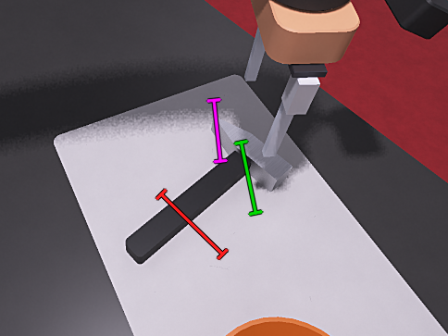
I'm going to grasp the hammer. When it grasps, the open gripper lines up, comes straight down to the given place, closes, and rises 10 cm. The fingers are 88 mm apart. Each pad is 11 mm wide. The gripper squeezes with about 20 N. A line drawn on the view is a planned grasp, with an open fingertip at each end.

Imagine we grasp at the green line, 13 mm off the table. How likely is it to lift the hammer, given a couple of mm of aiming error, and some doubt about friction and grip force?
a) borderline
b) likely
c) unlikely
c
